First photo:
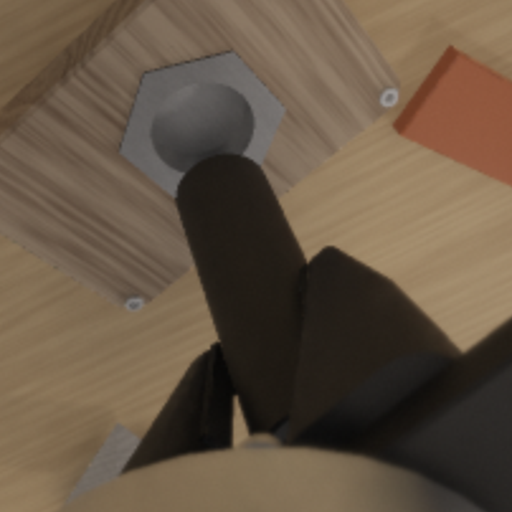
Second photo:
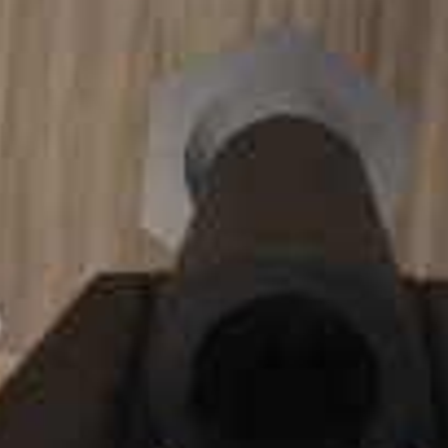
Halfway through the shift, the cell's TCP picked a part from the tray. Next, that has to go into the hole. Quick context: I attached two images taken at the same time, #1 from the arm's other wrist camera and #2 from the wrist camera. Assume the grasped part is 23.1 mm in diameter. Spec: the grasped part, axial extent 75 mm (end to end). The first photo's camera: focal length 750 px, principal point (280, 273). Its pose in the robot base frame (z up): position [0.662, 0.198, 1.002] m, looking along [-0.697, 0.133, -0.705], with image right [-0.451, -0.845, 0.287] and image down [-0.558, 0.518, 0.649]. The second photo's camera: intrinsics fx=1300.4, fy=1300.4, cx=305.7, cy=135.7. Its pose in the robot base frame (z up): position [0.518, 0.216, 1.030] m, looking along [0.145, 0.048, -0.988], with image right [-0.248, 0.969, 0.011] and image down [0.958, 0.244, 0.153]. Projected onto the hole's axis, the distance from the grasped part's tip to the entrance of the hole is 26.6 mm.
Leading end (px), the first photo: (222, 194)
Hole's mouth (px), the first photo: (203, 130)
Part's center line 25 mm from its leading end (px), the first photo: (248, 259)
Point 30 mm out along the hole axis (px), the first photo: (230, 195)
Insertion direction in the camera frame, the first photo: [-0.29, -0.65, 0.70]
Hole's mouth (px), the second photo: (273, 167)
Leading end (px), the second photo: (286, 198)
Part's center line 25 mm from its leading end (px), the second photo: (286, 241)
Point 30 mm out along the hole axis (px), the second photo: (269, 206)
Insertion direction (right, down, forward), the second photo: [-0.01, -0.15, 0.99]
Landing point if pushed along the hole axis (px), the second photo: (287, 164)
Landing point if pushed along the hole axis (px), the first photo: (199, 137)

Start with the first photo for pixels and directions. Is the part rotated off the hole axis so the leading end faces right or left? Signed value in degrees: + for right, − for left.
0

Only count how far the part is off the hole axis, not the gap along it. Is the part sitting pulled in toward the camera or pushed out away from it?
Pushed out away from the camera, 1.4 mm.

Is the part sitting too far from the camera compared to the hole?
Yes

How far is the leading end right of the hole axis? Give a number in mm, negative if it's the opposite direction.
-1.8

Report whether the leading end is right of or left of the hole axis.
Left

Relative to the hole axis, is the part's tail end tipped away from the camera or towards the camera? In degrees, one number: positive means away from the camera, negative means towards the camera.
0

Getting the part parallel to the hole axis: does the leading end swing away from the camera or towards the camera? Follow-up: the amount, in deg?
0°

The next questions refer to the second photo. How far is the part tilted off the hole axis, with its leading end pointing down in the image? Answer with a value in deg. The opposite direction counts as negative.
0

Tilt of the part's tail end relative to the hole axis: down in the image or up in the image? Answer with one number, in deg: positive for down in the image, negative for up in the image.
0
